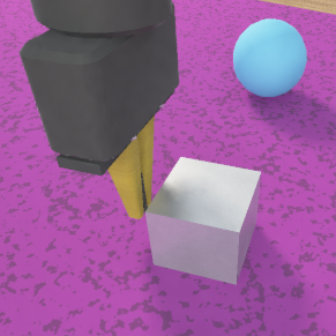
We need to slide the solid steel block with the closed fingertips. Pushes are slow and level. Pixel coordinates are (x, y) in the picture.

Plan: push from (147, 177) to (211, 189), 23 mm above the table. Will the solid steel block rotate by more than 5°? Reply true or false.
true
